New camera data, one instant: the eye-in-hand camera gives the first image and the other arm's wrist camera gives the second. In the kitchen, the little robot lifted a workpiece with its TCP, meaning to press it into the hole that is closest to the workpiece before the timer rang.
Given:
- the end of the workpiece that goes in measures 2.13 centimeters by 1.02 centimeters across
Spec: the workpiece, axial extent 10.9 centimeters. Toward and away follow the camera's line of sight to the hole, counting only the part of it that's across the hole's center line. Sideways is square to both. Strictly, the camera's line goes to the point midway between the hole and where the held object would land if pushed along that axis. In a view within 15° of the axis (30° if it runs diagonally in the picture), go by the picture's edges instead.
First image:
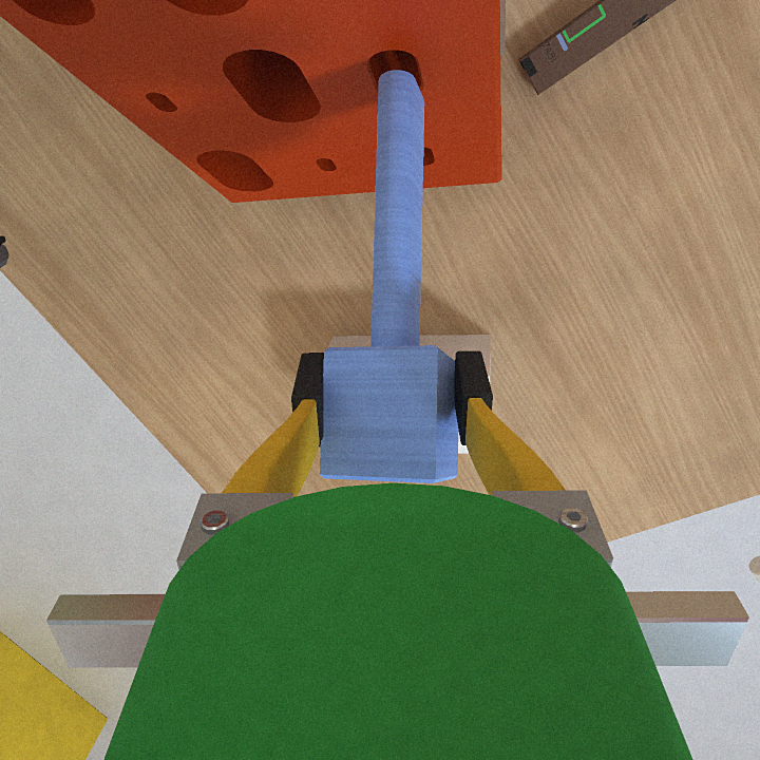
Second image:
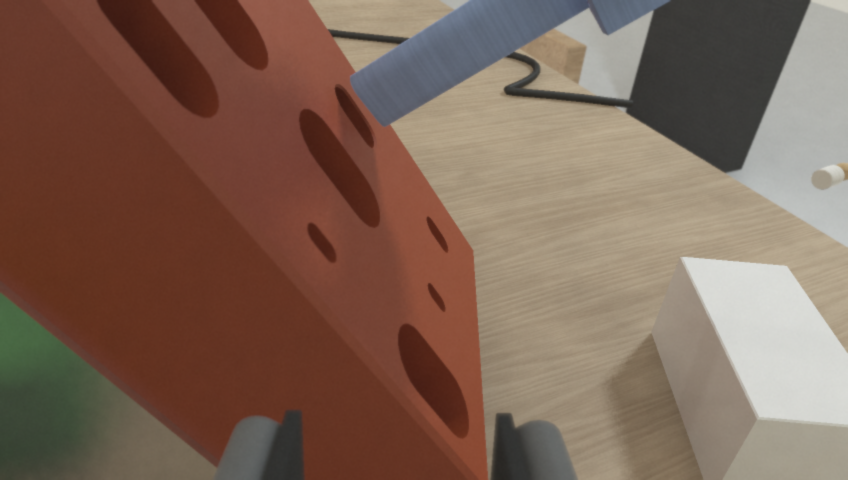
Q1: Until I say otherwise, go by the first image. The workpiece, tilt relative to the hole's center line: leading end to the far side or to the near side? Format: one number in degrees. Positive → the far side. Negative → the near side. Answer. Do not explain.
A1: 2
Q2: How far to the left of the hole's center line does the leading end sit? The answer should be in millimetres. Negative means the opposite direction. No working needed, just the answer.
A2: -1.8
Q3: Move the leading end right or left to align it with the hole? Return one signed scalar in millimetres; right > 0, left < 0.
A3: -1.8
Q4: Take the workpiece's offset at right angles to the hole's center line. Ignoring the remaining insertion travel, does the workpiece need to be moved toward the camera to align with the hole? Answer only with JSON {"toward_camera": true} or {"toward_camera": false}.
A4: {"toward_camera": false}
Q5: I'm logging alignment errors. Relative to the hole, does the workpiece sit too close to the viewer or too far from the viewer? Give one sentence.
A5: It sits too close to the viewer.
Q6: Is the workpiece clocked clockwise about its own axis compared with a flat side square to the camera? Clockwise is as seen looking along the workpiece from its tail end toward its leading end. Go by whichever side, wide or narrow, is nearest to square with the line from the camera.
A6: No
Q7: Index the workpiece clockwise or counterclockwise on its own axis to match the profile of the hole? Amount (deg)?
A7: Clockwise, 6 degrees
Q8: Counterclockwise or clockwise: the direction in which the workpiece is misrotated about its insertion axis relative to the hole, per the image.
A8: counterclockwise
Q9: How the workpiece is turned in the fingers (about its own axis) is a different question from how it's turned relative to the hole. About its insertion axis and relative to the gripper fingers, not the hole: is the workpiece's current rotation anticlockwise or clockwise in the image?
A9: anticlockwise
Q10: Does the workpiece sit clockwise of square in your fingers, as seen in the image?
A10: No
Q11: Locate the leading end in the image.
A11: (402, 91)
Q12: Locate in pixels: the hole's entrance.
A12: (396, 76)
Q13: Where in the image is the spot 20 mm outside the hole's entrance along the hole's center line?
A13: (396, 143)
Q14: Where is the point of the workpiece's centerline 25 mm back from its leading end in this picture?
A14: (400, 175)
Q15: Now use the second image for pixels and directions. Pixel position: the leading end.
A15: (368, 101)
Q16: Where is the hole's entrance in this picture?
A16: (356, 117)
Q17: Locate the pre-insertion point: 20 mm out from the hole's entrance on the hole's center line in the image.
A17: (406, 89)
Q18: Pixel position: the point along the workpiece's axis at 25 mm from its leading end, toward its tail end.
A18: (430, 63)
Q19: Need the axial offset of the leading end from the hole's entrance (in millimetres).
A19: 6.0 mm
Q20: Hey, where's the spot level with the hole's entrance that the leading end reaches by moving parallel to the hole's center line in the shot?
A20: (354, 109)
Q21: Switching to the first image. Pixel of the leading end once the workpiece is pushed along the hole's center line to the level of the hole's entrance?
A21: (402, 71)
